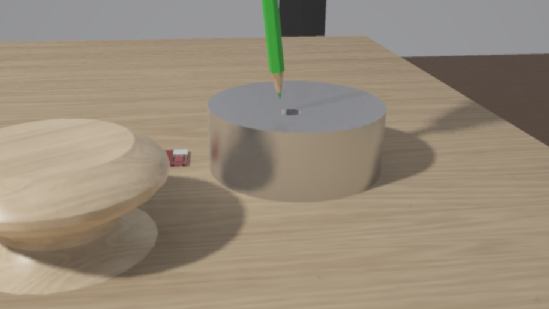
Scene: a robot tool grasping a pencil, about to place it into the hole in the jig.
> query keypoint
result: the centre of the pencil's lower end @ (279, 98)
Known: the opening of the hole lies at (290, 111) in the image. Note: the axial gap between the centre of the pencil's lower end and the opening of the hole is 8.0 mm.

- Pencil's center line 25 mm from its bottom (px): (275, 55)
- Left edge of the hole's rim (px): (279, 111)
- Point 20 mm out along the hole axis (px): (291, 77)
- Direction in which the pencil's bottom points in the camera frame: [0.10, 0.90, 0.42]
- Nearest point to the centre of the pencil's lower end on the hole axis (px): (290, 98)
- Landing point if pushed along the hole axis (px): (279, 112)
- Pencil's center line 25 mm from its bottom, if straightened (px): (280, 54)

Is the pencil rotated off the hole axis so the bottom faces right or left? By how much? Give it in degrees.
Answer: Right, 7°

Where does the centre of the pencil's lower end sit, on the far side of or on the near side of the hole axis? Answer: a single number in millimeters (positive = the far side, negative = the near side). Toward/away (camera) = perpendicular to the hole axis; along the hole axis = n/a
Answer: -0.9

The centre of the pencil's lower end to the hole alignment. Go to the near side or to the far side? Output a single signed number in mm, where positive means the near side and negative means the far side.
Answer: -0.9

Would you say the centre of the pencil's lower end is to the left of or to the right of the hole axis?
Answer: Left

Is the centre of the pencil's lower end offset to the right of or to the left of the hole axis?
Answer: Left
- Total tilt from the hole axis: 7°
